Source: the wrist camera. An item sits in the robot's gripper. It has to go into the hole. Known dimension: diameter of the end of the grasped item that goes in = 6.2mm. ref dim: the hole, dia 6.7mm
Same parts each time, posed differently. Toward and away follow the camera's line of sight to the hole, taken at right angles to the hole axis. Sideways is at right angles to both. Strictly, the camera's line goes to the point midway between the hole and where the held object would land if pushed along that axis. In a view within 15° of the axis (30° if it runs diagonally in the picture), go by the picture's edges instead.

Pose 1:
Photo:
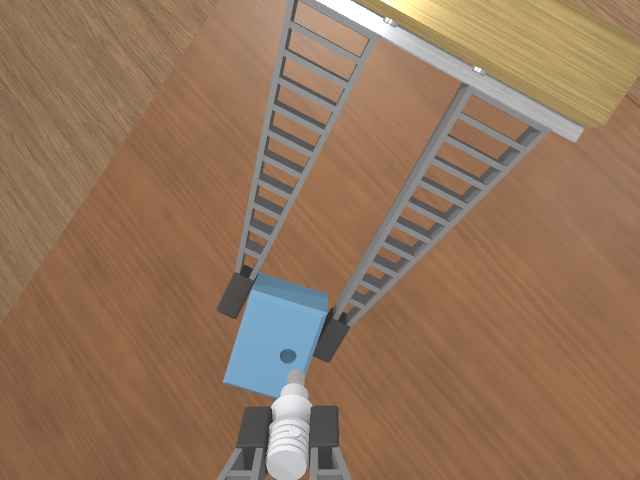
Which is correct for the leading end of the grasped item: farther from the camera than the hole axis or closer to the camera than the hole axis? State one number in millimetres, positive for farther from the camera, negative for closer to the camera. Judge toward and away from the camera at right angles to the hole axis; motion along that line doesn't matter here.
-2
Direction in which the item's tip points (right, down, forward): [0.03, -0.36, 0.93]

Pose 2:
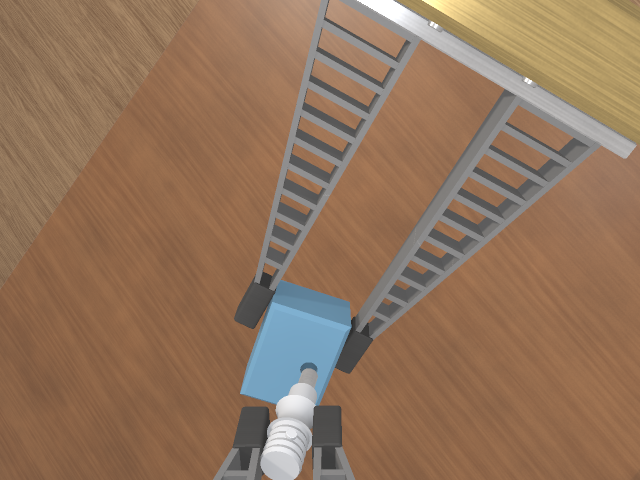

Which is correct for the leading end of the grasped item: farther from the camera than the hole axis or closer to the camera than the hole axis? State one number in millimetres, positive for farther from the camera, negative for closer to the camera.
-3

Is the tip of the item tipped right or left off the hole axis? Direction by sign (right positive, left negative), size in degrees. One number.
9
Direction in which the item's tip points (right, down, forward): [0.18, -0.38, 0.91]

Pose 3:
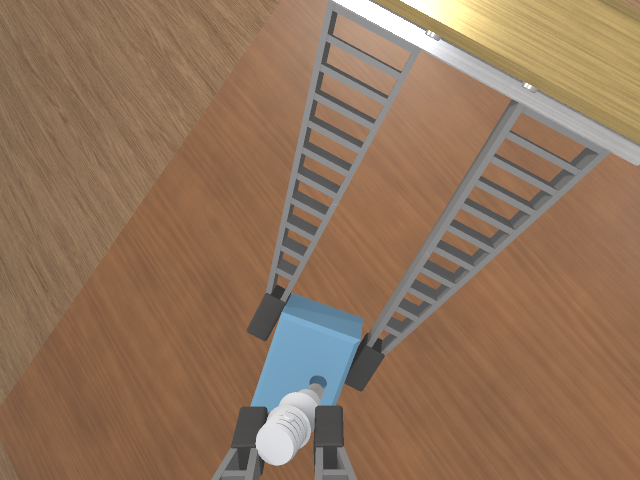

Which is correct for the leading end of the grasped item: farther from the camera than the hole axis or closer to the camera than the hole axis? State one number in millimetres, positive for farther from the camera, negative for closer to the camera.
0

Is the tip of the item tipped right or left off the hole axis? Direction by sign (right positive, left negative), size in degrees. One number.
10
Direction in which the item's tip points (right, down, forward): [0.26, -0.10, 0.96]

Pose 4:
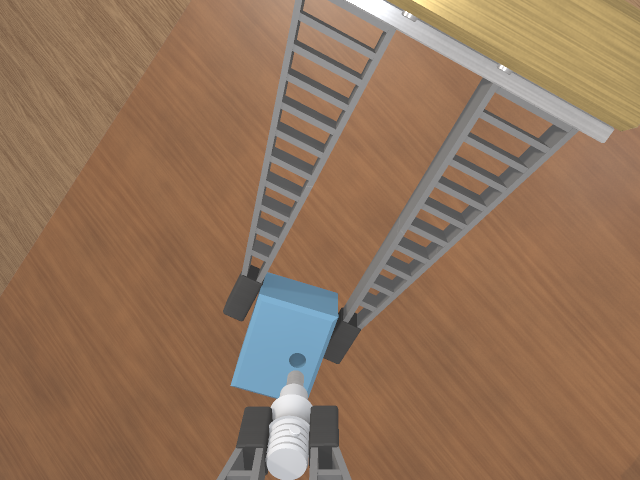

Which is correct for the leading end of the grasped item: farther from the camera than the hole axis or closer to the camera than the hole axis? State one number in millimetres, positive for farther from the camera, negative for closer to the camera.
0

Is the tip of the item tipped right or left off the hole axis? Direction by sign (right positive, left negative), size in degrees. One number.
0
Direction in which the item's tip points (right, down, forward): [0.02, -0.34, 0.94]

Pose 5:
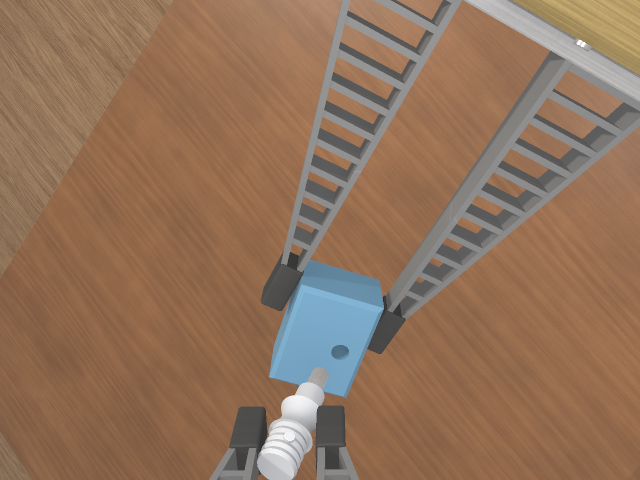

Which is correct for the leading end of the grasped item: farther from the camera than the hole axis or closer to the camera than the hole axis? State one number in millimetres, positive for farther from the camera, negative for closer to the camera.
5

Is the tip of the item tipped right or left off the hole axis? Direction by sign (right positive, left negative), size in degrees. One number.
16
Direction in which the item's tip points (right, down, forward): [0.30, -0.42, 0.86]

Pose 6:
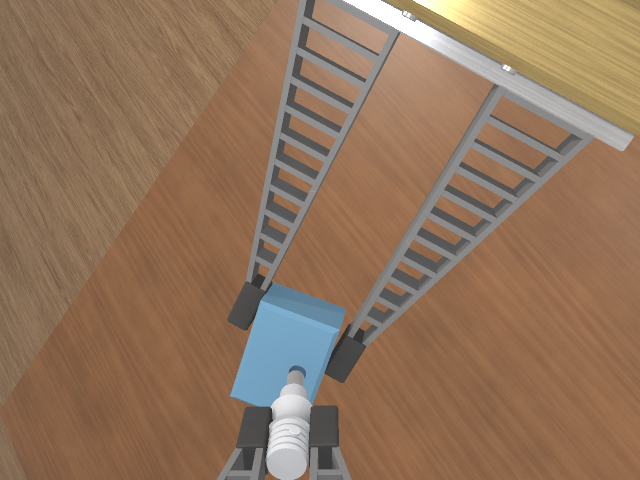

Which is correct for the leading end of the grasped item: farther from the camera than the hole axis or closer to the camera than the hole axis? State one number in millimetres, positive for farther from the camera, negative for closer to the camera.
0

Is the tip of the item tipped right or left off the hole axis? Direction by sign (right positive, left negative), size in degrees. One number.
-9
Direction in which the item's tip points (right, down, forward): [0.02, -0.34, 0.94]
